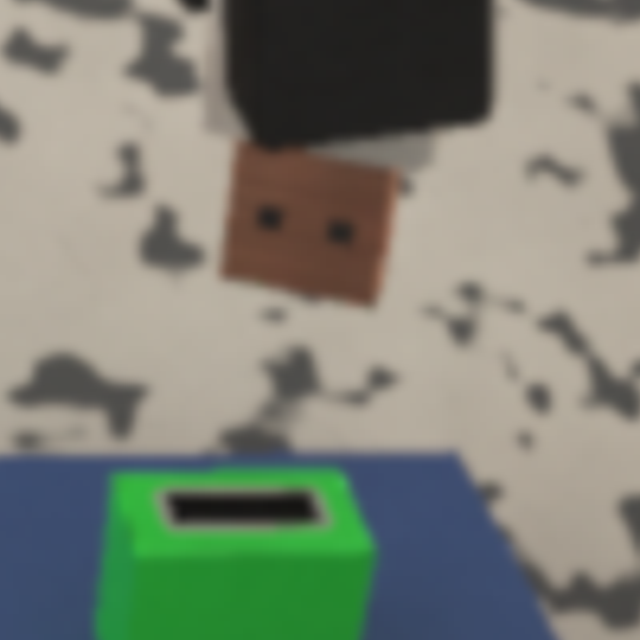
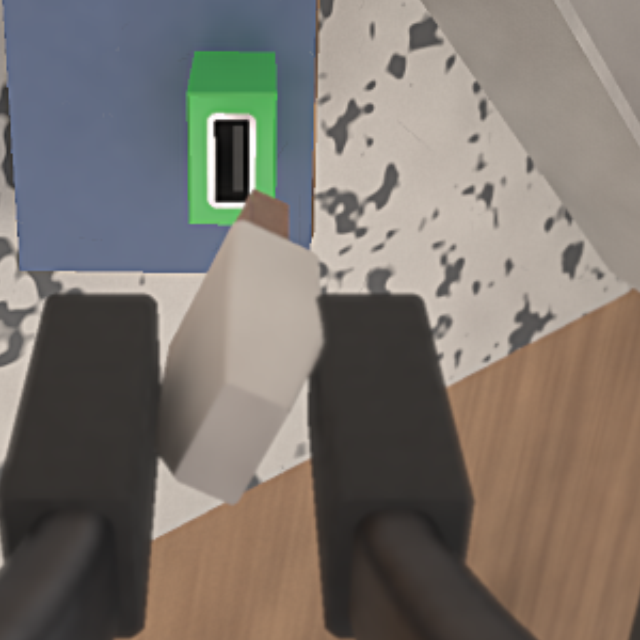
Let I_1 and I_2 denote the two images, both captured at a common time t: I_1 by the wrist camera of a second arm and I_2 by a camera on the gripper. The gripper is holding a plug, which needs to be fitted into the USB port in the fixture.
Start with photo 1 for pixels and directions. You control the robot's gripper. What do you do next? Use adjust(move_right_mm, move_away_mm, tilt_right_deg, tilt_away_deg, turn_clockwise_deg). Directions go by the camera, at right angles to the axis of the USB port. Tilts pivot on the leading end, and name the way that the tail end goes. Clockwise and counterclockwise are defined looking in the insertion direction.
adjust(-2.0, 2.0, 0, -2, -25)

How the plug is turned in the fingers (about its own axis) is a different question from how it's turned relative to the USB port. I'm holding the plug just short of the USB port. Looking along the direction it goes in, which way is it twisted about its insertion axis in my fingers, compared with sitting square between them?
Clockwise

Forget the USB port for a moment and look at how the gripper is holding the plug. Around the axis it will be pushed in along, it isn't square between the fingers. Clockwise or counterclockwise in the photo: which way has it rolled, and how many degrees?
clockwise, 25 degrees
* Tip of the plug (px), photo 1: (300, 284)
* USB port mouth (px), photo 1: (243, 508)
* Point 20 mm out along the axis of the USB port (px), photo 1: (274, 285)
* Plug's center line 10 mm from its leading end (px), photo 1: (318, 159)
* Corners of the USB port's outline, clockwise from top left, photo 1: (163, 493), (309, 491), (323, 523), (174, 526)
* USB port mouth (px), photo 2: (231, 161)
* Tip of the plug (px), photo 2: (248, 239)
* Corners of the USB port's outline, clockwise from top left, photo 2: (213, 118), (249, 119), (249, 202), (214, 202)
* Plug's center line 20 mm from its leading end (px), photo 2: (238, 353)
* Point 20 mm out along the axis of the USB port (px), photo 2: (226, 242)
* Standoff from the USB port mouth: 21.3 mm
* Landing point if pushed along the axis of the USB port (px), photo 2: (250, 152)
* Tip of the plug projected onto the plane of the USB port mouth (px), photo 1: (265, 525)

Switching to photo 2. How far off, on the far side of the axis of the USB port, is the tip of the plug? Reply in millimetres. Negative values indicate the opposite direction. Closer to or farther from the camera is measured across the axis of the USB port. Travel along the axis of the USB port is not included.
-1.4

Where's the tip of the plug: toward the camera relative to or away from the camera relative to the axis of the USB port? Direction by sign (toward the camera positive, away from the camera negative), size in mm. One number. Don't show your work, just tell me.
1.4
